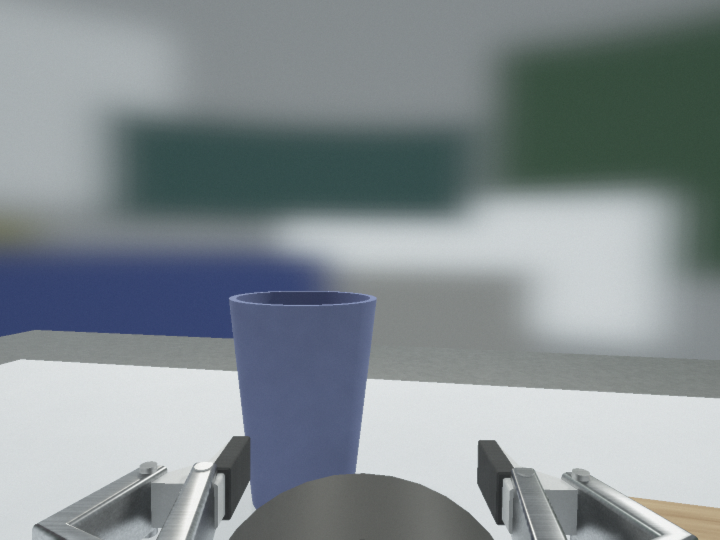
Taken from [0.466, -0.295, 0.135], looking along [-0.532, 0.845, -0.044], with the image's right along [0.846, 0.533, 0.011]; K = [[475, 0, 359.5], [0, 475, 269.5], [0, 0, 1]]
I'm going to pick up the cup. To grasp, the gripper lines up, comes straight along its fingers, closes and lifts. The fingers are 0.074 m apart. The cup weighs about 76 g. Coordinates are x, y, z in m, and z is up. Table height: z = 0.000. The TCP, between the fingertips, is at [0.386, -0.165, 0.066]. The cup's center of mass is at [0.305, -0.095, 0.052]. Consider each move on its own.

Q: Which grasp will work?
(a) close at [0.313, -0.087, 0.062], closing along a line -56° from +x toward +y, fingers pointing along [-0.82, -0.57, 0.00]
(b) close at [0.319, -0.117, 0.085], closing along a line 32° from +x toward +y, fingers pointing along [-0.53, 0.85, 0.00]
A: (a)

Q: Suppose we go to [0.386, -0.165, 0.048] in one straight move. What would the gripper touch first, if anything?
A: Nothing

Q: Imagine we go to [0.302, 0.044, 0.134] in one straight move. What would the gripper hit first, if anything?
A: The cup

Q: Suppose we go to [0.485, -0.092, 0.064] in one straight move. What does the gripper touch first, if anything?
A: Nothing
